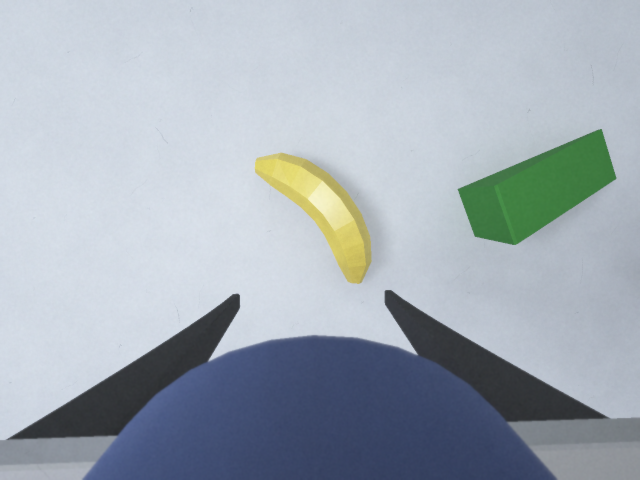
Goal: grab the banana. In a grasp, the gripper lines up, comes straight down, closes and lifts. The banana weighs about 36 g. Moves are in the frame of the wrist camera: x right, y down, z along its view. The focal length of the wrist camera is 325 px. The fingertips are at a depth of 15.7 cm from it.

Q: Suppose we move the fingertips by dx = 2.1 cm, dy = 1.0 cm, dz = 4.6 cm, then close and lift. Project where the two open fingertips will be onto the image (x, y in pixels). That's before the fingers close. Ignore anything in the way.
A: (291, 303) and (403, 300)

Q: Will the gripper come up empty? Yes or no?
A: Yes

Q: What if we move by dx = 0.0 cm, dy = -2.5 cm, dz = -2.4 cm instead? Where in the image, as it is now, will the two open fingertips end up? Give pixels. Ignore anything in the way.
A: (225, 249) and (396, 245)

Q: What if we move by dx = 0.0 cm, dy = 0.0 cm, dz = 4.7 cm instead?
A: (258, 286) and (369, 283)

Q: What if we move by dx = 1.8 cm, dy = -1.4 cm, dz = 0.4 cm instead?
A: (277, 271) and (418, 267)

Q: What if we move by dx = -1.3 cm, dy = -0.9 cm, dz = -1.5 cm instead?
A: (201, 286) and (361, 282)
